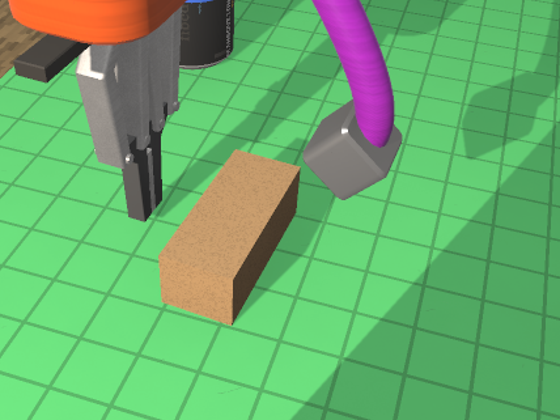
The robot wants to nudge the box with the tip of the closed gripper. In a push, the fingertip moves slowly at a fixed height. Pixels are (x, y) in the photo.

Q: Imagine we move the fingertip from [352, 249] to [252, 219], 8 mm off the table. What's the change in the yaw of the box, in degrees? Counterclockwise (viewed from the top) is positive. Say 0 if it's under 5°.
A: 20
